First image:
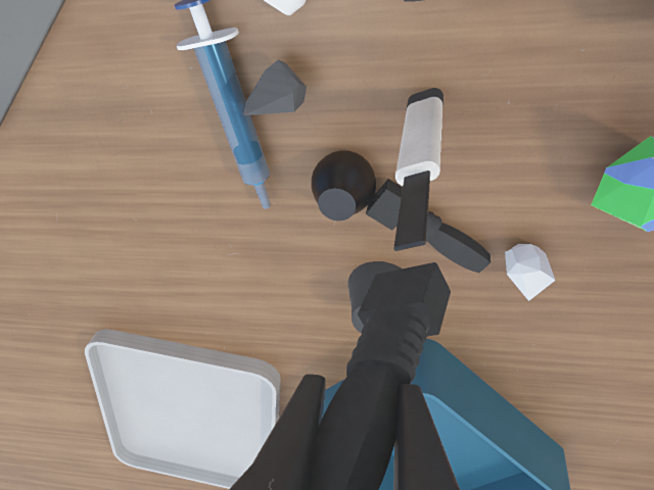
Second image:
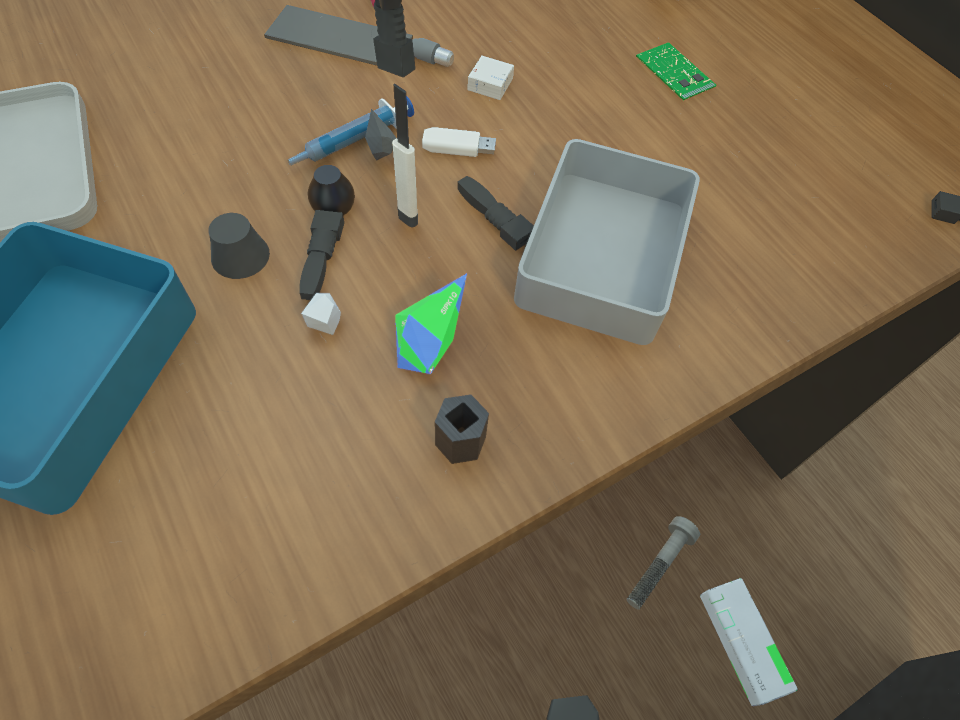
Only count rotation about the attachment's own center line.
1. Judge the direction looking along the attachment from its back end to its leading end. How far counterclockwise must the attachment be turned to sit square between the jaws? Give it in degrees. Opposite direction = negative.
-30

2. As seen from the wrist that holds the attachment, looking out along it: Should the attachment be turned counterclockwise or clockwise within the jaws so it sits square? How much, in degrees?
30 degrees clockwise

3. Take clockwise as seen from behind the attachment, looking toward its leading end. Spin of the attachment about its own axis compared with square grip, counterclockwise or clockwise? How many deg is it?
30 degrees counterclockwise
